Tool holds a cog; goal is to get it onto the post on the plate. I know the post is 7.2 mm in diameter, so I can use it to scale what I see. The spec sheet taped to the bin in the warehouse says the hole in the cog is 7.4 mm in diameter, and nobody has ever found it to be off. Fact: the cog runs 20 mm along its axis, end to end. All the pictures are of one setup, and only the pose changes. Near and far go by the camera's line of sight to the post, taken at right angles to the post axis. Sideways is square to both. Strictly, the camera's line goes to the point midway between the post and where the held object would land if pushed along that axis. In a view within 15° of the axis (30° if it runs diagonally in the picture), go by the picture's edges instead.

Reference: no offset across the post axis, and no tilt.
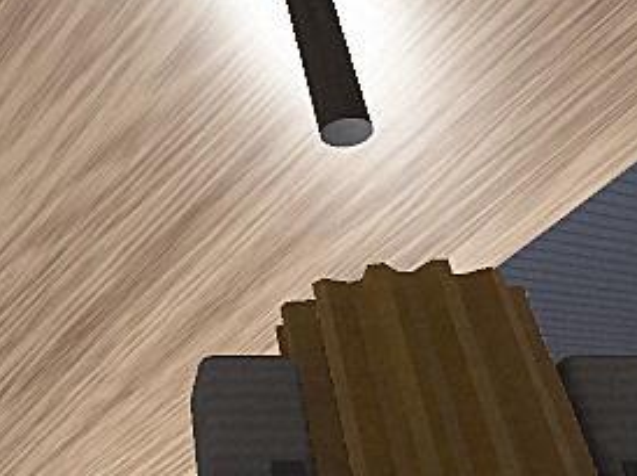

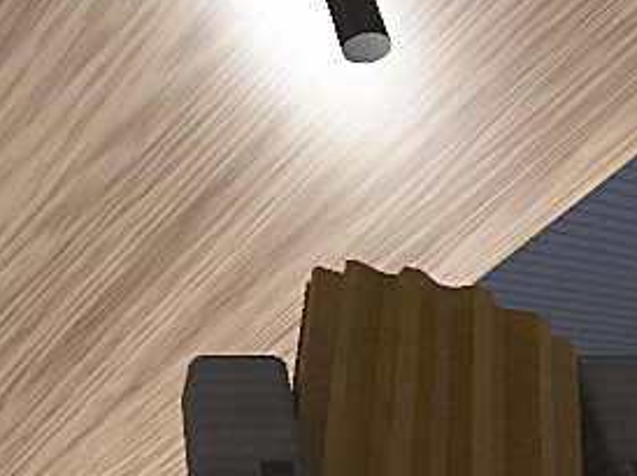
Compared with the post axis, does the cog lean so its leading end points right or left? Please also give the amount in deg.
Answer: 22° right

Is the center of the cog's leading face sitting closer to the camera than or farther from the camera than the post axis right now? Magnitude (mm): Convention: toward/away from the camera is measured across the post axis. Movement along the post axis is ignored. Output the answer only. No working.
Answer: 1.5 mm farther
